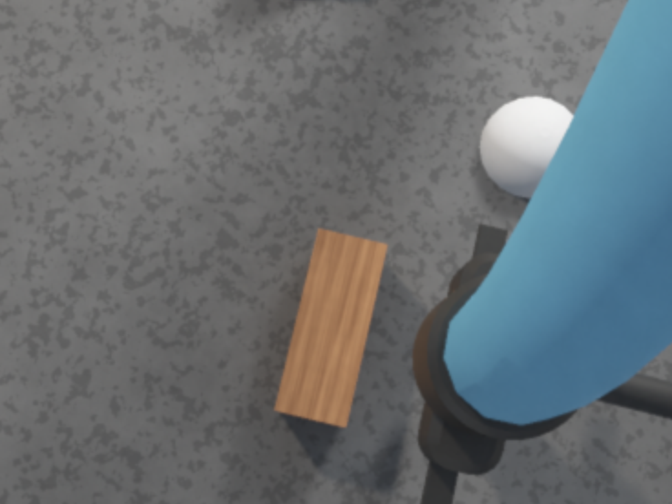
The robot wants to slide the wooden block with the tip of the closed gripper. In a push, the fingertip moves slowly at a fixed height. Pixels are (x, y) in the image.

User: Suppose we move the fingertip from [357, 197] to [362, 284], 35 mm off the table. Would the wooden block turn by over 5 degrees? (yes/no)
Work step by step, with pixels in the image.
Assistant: In the image, it goes mostly down.
The center of mass is at [330, 329].
The push's line passes right of the center of mass.
Pushing down, right of the center of mass, turns it clockwise.
Answer: yes
